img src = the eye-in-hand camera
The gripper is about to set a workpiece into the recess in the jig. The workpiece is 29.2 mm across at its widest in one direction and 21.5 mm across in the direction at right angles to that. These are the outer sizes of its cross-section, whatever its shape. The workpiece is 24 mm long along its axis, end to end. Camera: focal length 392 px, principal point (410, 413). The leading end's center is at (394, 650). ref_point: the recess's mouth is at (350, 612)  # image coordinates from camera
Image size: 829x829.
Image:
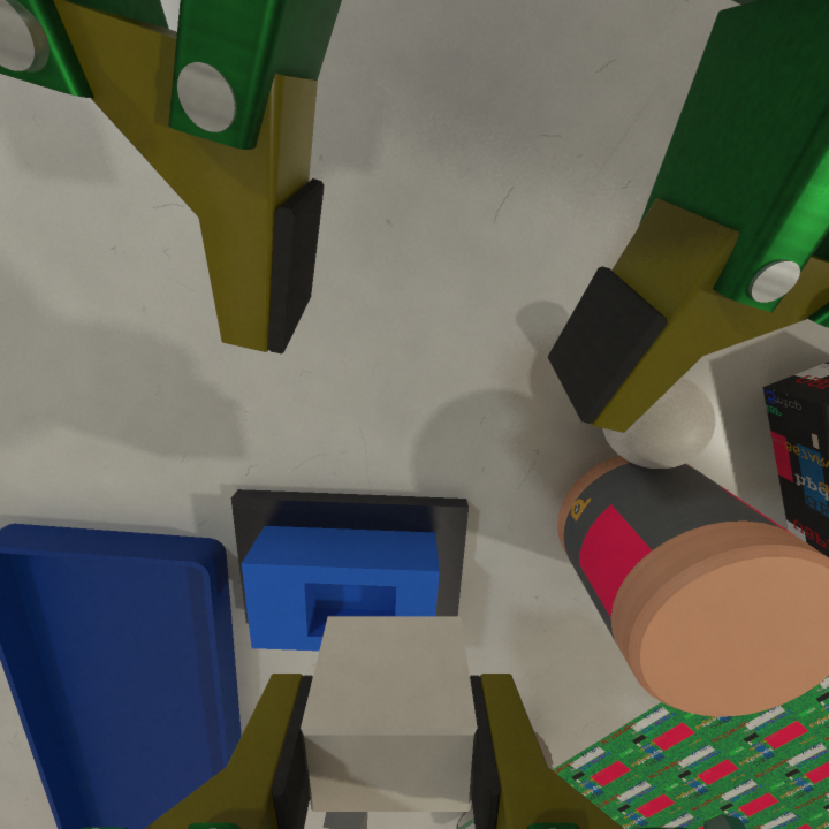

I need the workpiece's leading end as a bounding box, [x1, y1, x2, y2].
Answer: [331, 616, 457, 682]
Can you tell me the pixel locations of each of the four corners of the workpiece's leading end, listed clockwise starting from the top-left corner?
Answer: (331, 616), (457, 616), (453, 682), (337, 682)
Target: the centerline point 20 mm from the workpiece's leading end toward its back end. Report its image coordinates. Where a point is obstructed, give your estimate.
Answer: (390, 749)
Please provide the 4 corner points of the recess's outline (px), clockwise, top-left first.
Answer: (304, 582), (396, 586), (394, 639), (307, 636)
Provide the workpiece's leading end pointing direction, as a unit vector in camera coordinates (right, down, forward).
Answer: [0.00, -0.32, 0.95]
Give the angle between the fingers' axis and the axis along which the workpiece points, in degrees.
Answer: 0°
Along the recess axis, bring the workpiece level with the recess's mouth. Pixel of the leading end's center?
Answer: (400, 540)
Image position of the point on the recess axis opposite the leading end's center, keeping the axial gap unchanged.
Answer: (326, 739)
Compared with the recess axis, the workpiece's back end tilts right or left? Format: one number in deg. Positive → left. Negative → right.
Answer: -1
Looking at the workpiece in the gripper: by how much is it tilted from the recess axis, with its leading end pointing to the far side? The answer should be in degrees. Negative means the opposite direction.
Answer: 0
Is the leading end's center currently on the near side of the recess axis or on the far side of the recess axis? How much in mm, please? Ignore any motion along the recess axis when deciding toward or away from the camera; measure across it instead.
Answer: Near side, 32.2 mm
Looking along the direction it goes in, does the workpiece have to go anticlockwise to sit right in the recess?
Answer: No
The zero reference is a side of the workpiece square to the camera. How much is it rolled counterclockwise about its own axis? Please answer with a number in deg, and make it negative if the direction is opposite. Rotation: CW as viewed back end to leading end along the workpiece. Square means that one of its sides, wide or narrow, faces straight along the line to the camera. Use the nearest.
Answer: 2
